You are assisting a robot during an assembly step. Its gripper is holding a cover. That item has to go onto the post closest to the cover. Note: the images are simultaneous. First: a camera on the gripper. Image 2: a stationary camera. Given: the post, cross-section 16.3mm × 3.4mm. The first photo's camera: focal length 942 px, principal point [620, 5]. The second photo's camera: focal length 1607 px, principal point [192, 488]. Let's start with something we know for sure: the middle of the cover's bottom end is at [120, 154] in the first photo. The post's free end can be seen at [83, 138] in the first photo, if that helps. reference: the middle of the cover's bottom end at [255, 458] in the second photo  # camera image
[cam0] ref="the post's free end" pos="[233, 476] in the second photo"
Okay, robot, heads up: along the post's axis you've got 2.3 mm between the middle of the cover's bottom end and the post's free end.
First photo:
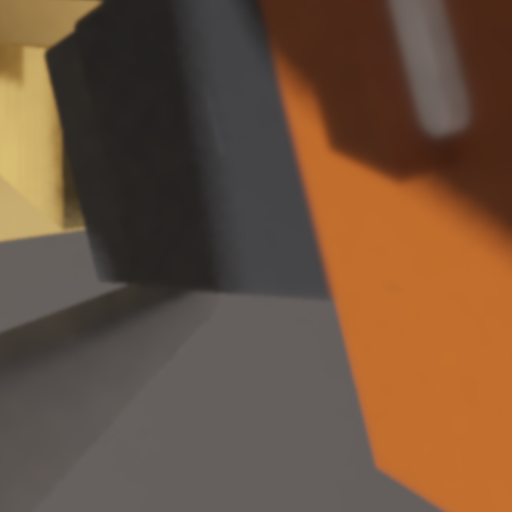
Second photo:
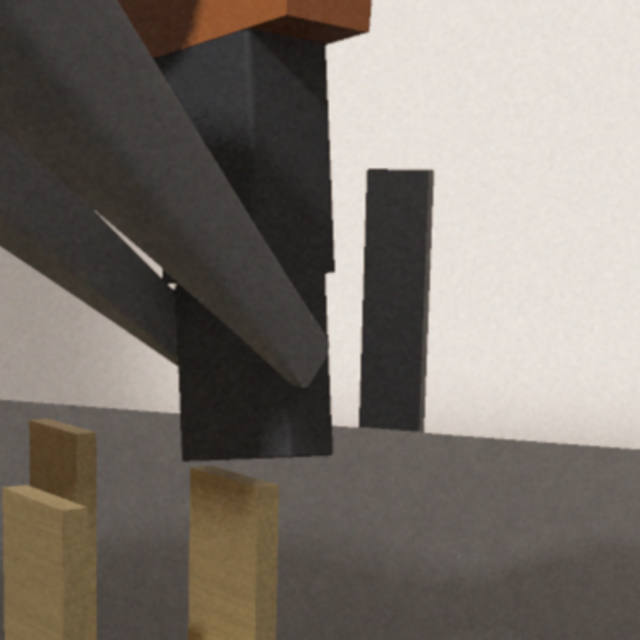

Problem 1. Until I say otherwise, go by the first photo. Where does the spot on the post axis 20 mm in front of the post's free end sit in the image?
[136, 161]
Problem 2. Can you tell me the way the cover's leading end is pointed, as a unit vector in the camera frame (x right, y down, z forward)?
[-0.67, 0.20, 0.72]
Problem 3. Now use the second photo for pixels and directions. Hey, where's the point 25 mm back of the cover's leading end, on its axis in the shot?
[248, 272]
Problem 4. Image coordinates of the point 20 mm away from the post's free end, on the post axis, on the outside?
[235, 327]
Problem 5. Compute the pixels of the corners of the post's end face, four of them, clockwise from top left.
[190, 467], [210, 465], [279, 484], [257, 487]
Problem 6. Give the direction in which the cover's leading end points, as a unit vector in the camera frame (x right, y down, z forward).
[0.04, 1.00, 0.02]
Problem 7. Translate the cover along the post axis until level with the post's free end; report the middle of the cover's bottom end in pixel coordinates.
[255, 476]
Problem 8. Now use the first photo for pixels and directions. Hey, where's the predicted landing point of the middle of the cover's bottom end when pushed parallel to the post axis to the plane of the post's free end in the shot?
[114, 151]
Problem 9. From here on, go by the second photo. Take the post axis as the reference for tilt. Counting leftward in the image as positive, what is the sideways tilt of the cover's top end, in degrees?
3°
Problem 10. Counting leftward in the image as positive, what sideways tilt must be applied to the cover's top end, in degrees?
-3°
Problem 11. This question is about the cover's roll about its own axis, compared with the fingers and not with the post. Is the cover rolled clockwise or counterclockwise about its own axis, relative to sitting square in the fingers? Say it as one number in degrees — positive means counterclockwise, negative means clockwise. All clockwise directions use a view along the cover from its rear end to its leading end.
9
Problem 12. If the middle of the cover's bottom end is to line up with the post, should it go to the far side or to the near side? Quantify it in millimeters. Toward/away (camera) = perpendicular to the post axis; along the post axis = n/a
0.2 mm to the near side
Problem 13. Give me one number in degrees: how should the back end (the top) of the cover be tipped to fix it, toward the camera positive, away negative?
+10°
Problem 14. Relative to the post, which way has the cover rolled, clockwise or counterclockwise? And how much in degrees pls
9 degrees counterclockwise
